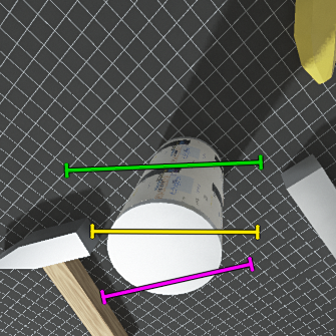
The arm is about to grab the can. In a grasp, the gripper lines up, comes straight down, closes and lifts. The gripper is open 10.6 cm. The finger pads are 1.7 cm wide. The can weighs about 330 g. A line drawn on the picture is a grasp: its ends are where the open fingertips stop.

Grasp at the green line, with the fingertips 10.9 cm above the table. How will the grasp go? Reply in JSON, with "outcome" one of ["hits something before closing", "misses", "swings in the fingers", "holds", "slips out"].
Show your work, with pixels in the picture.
Open fingertips: (66, 170) and (260, 162)
Way in: clear.
Between the pads: nothing. They close 0.7 cm to the side of it.
Answer: {"outcome": "misses"}
